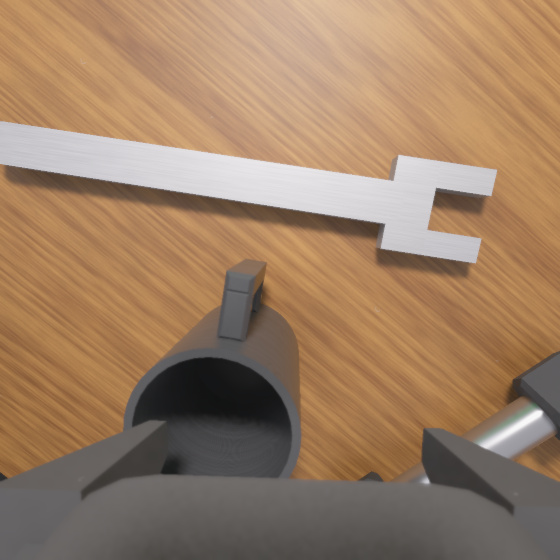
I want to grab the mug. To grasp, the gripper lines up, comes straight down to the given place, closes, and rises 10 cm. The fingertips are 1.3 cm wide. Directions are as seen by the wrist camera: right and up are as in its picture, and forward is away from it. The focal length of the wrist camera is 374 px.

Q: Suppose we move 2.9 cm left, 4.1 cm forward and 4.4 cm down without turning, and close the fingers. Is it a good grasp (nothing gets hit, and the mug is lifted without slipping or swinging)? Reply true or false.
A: false

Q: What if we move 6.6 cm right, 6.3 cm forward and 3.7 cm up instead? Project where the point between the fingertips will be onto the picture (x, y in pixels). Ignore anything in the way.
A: (415, 317)

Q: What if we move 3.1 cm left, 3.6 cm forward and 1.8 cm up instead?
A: (221, 365)

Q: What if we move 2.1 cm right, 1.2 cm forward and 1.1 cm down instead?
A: (346, 456)
